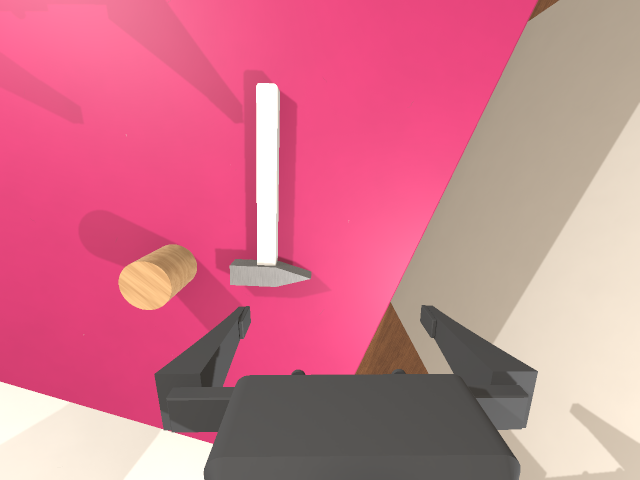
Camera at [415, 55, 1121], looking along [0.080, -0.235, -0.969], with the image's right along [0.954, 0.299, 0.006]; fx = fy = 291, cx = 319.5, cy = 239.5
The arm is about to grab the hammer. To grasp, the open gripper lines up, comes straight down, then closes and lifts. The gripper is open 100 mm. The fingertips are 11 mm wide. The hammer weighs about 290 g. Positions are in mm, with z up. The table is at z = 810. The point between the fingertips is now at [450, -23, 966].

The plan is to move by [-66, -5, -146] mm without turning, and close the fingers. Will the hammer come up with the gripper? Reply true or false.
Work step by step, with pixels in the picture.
Open fingertips: [219, 232] and [314, 232]
Their height above the table: 10 mm
Way in: clear.
The fingers overlap it by 7 mm from their tips.
Width at the pads: 19 mm
Once gripped, the pads press on it head-on.
Weight: about 290 g
Center of mass: [264, 262], 33 mm horizontally from the middle of where it's gripped
The pads can hold that.
Answer: true

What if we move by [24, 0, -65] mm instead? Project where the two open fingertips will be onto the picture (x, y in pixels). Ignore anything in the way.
[297, 282] and [420, 281]

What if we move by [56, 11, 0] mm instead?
[347, 322] and [514, 321]

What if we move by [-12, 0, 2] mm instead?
[230, 310] and [403, 309]

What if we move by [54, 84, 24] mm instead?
[399, 212] and [617, 211]

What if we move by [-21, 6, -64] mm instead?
[244, 260] and [370, 259]

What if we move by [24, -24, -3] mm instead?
[279, 355] and [439, 354]

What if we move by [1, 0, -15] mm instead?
[257, 302] and [413, 301]

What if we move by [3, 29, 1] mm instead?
[267, 272] and [445, 271]
